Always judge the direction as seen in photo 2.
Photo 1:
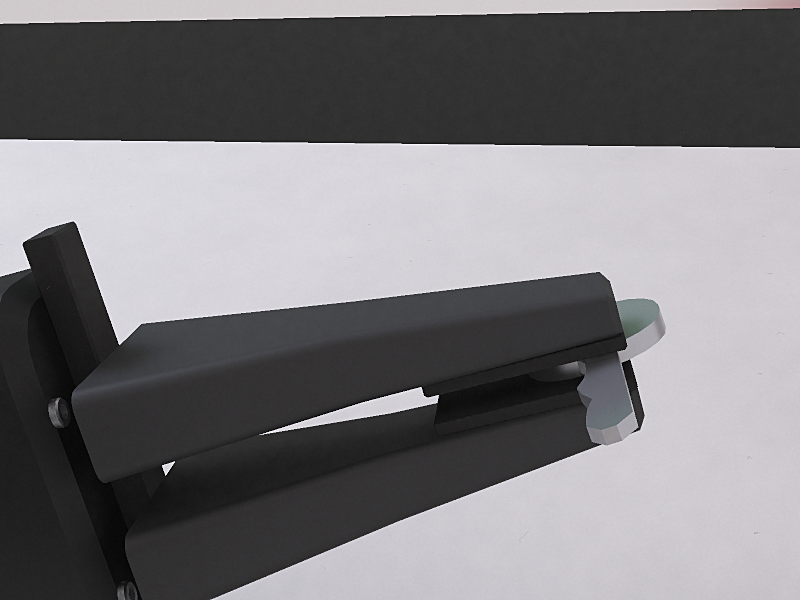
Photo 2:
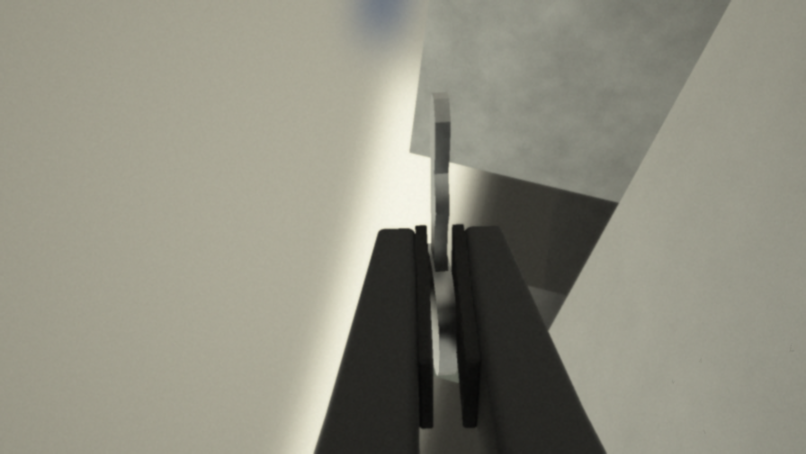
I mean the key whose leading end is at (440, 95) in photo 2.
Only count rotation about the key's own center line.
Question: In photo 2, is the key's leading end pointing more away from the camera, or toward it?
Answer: toward

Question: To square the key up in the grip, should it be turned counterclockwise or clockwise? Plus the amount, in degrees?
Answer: 5° clockwise

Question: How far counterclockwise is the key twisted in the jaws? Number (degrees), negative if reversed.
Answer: 5
